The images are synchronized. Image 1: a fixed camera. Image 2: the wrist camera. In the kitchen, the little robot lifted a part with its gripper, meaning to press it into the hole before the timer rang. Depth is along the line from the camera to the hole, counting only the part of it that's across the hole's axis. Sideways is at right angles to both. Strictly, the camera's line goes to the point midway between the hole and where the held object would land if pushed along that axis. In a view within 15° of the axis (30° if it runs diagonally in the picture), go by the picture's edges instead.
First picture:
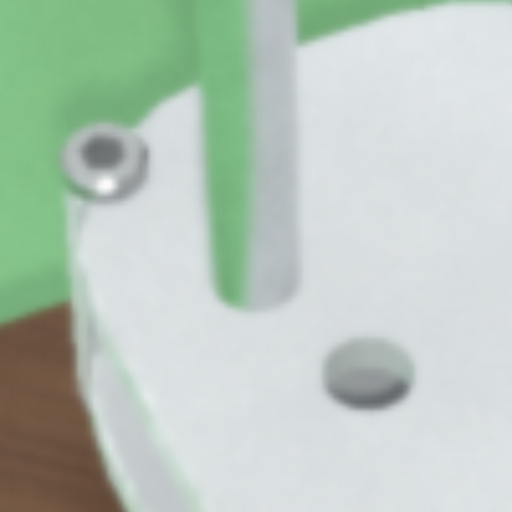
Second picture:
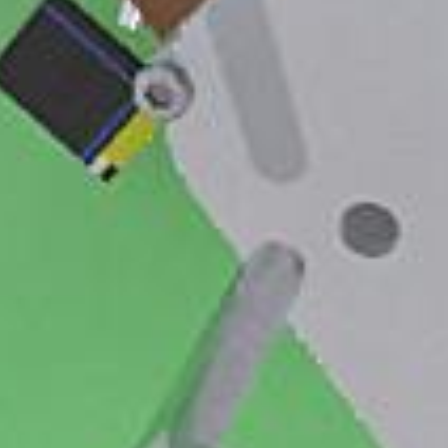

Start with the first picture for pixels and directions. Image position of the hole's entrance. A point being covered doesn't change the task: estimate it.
[368, 373]
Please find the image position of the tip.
[255, 275]
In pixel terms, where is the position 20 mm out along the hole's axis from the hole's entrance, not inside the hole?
[367, 191]
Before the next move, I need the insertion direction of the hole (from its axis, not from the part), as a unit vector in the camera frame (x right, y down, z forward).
[-0.03, 0.57, 0.82]
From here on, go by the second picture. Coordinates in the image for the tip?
[276, 269]
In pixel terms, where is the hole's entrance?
[369, 230]
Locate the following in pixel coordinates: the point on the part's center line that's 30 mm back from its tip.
[186, 432]
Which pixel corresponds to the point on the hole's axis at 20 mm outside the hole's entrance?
[327, 322]
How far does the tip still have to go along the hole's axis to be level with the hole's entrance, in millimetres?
9.8 mm
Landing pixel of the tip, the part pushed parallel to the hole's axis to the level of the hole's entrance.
[299, 227]
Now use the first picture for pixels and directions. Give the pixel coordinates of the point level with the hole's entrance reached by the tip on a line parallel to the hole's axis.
[258, 362]
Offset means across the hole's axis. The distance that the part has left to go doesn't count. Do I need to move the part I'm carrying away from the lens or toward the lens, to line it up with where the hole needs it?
I need to move it toward the lens.
